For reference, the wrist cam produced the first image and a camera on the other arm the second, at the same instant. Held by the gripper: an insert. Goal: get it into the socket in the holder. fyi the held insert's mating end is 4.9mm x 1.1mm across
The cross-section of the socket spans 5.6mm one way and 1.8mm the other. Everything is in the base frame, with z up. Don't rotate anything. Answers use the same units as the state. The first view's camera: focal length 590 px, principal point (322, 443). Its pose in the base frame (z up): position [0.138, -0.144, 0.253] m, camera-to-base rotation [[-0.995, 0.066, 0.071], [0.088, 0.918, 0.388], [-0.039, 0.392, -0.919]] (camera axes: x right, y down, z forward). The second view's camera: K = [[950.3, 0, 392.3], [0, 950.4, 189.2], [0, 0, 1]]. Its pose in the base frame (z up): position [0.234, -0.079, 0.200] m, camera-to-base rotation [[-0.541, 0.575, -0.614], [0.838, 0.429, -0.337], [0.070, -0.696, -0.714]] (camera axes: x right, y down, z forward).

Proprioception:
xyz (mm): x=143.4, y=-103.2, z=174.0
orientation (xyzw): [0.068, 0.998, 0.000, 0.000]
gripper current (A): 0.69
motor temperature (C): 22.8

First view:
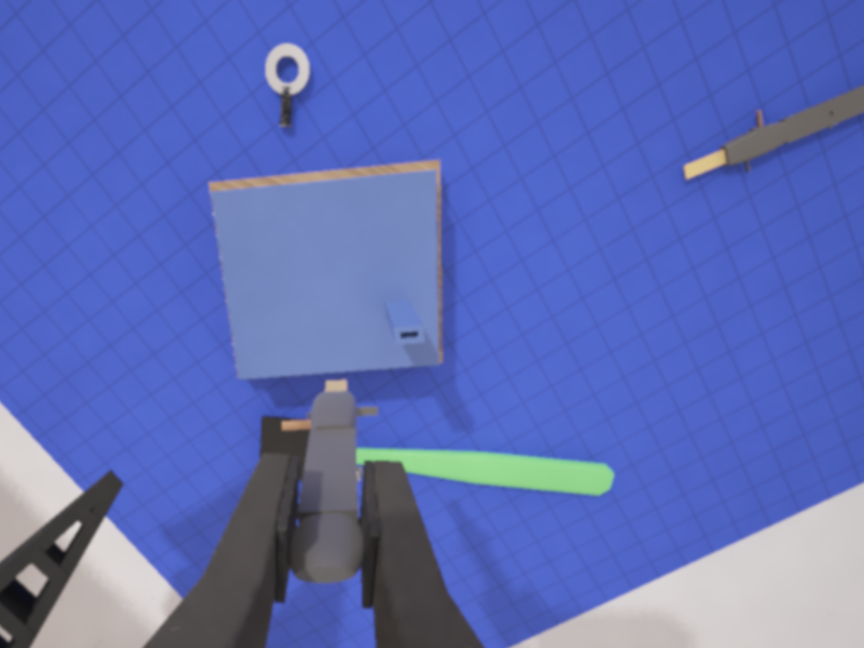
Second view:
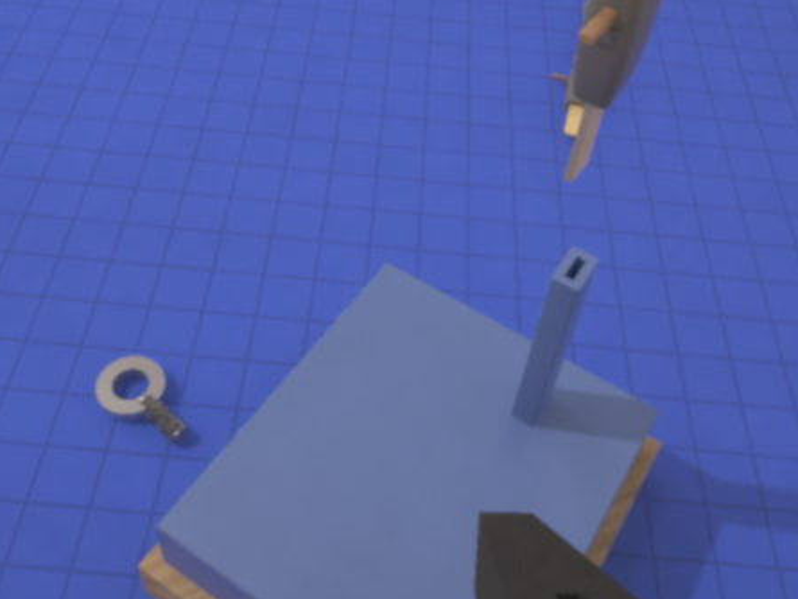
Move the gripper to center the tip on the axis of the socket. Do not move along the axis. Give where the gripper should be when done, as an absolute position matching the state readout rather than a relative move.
x=121.9, y=-103.8, z=174.0
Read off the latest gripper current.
0.69 A
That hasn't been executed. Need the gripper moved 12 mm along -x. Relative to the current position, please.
x=-12.0, y=0.0, z=0.0
